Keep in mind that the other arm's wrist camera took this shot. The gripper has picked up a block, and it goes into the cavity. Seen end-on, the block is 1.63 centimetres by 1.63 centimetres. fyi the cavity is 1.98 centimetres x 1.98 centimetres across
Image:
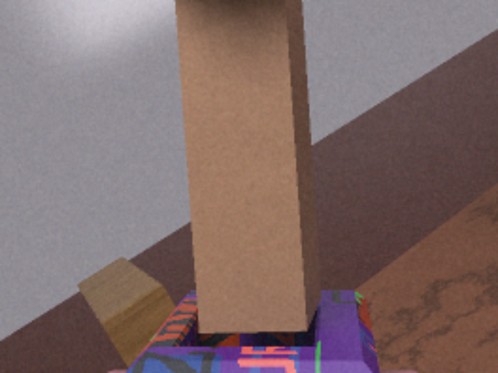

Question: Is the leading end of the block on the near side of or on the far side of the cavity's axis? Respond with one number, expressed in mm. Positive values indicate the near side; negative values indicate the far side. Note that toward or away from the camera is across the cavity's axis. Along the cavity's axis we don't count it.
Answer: -0.9
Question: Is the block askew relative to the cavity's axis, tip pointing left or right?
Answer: right
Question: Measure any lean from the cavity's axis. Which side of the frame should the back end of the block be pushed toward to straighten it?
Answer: Right
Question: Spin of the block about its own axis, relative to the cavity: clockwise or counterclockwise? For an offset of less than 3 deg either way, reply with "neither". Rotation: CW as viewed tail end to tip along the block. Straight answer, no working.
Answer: clockwise
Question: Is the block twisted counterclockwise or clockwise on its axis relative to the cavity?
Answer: clockwise
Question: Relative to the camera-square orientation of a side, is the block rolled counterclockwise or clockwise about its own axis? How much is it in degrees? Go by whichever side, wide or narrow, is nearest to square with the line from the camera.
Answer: 13 deg clockwise
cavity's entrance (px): [252, 324]
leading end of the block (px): [264, 315]
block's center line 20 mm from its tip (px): [255, 190]
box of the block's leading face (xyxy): [199, 298, 321, 334]
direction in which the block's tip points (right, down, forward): [0.06, 1.00, 0.05]
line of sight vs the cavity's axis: 73 deg
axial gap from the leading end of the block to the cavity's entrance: 1.2 mm
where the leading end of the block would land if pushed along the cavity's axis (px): [264, 322]
